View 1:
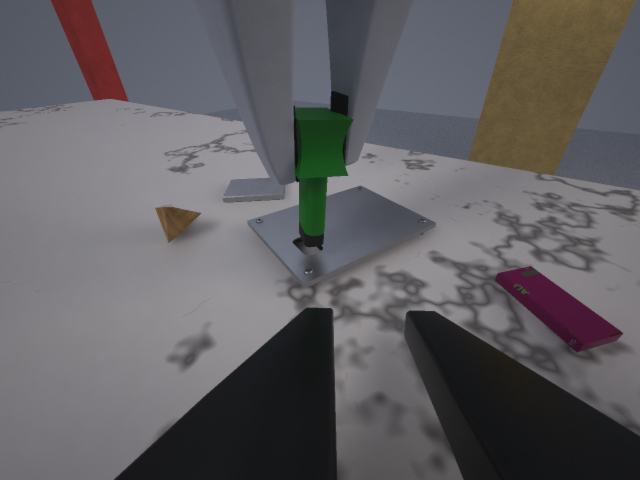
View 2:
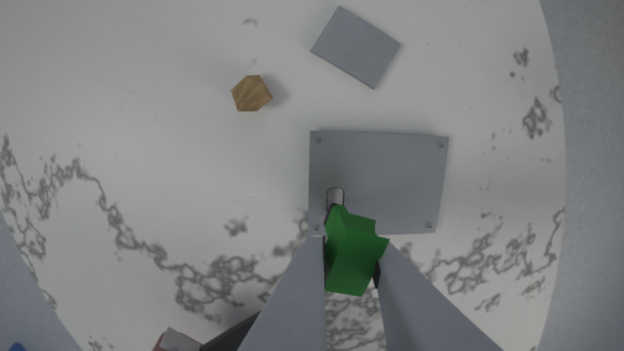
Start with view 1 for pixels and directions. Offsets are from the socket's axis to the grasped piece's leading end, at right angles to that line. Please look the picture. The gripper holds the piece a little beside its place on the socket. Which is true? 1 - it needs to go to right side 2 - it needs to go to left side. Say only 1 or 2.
2

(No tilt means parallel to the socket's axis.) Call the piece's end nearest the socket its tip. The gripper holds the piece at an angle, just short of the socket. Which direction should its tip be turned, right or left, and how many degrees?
Right, 4 degrees

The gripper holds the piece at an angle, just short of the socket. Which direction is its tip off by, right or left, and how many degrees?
Left, 4 degrees

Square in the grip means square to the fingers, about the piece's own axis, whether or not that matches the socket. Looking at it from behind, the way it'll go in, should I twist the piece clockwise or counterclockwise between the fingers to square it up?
counterclockwise

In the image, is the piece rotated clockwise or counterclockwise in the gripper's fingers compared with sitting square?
clockwise

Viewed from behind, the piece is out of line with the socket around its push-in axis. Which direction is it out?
Clockwise

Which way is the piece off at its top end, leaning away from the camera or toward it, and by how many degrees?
Away from the camera, 2°

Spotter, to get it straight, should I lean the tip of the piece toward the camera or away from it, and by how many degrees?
Away from the camera, 2°

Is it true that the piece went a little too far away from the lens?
No

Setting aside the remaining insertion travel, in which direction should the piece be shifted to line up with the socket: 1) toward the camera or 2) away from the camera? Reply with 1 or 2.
2
